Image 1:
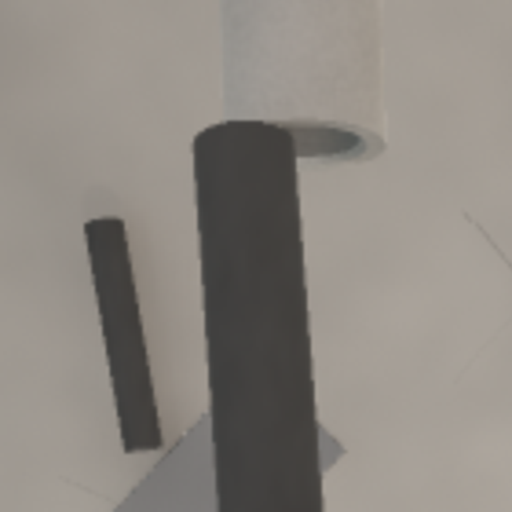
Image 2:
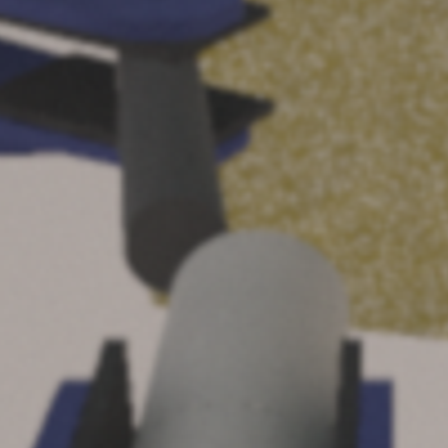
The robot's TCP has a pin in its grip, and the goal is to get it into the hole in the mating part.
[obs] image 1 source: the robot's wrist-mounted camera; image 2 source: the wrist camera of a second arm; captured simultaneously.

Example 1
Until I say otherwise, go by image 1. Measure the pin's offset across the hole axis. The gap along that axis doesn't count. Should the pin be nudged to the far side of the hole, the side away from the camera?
Yes
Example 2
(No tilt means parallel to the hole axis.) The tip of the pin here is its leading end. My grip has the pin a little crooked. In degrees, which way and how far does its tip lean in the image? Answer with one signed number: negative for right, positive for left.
2°
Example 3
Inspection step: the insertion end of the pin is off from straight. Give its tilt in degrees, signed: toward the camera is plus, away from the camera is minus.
-9°
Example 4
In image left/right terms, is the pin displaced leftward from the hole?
Yes
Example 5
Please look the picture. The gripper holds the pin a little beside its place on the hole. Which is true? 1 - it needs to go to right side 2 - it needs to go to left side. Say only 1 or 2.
1
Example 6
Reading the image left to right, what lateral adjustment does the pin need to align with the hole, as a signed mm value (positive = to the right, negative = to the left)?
+5.8 mm
